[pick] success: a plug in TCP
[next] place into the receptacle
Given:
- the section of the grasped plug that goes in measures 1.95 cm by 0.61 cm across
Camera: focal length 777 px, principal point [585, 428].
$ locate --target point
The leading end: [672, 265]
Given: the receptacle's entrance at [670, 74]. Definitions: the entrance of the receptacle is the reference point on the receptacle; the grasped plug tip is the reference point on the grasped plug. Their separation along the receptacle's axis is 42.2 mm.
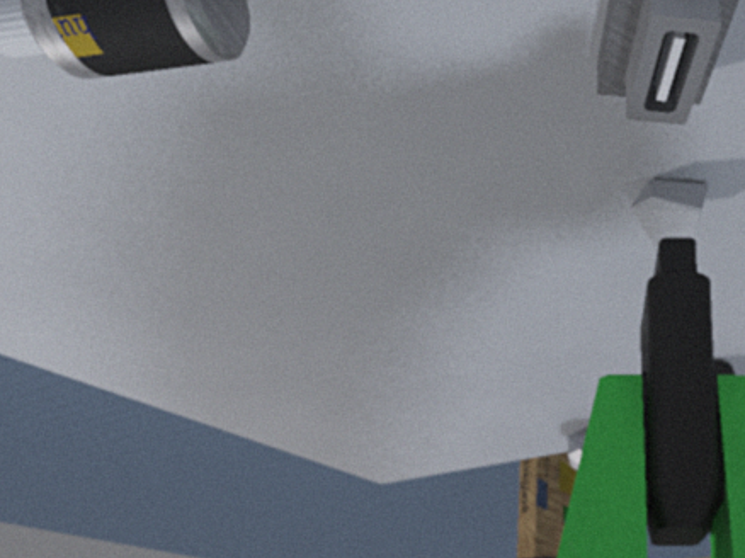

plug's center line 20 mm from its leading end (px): [675, 373]
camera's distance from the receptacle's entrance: 16.5 cm
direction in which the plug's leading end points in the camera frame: [0.01, -0.96, 0.29]
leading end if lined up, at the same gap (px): [678, 264]
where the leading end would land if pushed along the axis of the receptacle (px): [664, 75]

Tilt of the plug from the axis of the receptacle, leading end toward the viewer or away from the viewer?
toward

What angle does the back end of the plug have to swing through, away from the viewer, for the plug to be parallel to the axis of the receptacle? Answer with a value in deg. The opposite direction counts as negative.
-3

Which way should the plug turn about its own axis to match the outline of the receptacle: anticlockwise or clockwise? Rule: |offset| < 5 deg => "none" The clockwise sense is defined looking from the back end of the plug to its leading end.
clockwise

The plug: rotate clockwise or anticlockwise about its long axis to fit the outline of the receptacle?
clockwise

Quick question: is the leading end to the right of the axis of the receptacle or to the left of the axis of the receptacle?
left

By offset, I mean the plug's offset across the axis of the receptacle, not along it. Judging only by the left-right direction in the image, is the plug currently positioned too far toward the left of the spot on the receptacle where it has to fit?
Yes

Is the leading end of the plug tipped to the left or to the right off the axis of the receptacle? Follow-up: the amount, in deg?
1 deg right

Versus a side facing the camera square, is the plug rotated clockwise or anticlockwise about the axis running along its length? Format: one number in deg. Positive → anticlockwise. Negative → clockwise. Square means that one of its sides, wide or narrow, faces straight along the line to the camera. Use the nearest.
-6
